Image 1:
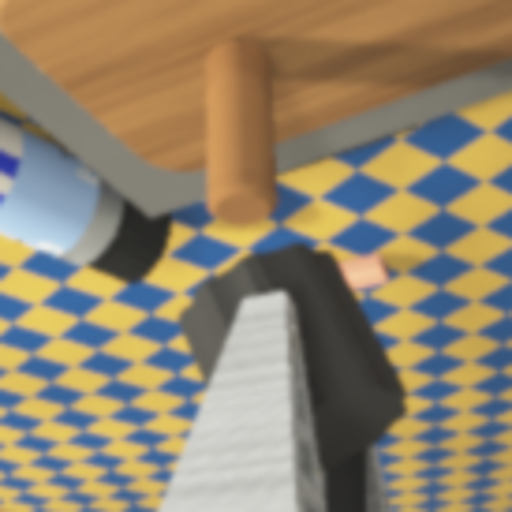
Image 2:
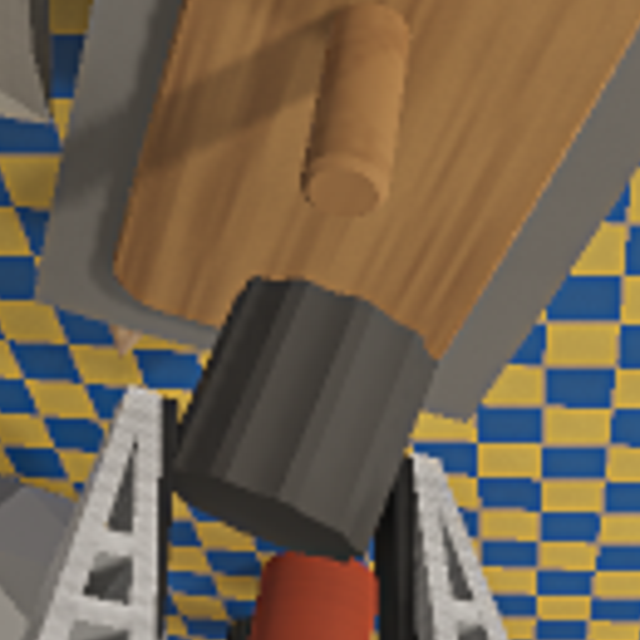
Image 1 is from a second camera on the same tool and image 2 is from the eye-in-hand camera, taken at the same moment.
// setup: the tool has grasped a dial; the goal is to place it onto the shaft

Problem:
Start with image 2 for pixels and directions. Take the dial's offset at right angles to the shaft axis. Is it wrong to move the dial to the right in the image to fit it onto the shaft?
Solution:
Yes
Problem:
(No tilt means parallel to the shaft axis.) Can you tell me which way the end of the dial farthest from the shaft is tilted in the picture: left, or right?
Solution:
Left
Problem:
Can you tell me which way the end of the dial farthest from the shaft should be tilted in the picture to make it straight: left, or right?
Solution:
Right
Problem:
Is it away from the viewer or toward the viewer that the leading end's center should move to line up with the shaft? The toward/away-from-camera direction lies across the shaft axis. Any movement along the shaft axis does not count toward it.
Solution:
toward
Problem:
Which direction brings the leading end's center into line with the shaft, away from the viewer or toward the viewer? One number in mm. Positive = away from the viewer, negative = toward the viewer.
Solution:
-3.2
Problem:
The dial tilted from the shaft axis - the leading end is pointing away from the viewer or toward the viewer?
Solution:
toward
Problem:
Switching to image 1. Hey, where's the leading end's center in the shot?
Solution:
[258, 297]
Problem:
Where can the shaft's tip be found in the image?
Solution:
[242, 210]
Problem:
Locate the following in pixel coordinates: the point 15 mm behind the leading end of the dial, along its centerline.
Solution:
[312, 407]
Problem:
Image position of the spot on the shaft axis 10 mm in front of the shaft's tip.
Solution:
[245, 281]
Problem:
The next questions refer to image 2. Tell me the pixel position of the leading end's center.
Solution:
[336, 330]
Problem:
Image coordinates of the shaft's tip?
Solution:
[343, 193]
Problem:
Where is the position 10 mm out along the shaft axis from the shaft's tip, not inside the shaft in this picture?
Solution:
[329, 272]
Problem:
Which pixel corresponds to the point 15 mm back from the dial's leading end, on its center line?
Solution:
[275, 477]
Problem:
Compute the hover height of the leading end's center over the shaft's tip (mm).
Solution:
14.0 mm
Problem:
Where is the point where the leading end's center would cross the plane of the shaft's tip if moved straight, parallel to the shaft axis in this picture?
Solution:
[355, 217]
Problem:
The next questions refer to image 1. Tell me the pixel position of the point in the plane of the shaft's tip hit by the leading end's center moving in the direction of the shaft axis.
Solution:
[254, 195]
